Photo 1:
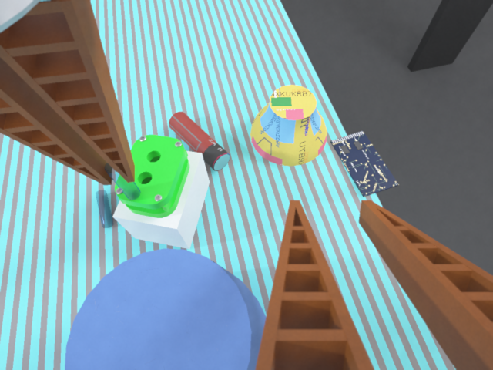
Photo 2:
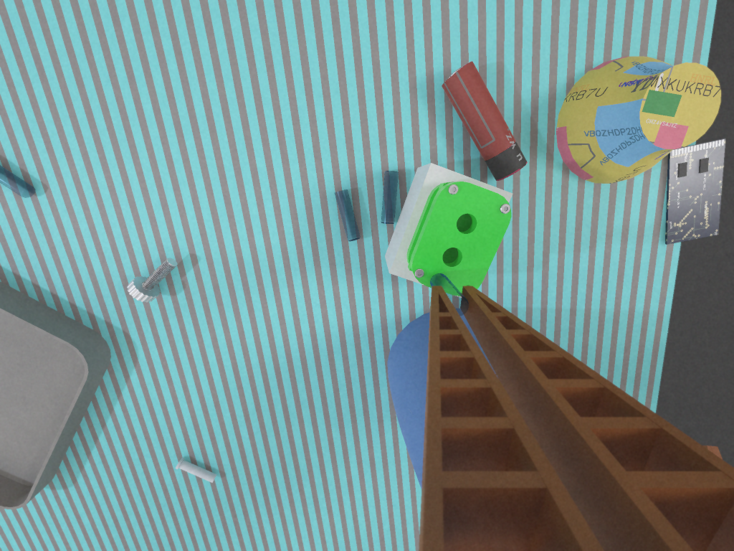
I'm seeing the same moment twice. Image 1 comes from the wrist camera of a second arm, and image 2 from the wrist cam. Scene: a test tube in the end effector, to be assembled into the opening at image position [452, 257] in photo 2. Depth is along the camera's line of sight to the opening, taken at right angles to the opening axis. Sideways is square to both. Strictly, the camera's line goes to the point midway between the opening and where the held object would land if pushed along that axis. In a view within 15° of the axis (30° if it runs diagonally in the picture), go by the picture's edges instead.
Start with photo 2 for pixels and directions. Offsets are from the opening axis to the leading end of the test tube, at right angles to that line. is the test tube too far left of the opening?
yes

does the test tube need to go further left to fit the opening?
no

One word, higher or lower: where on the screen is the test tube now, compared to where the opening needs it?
lower

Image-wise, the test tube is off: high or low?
Low
